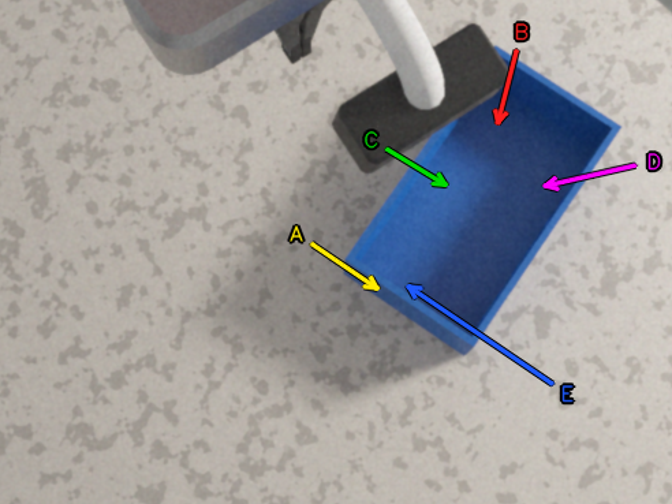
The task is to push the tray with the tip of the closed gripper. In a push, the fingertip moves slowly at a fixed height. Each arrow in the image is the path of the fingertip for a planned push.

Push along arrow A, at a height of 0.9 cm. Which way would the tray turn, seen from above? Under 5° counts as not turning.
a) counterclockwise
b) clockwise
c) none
a
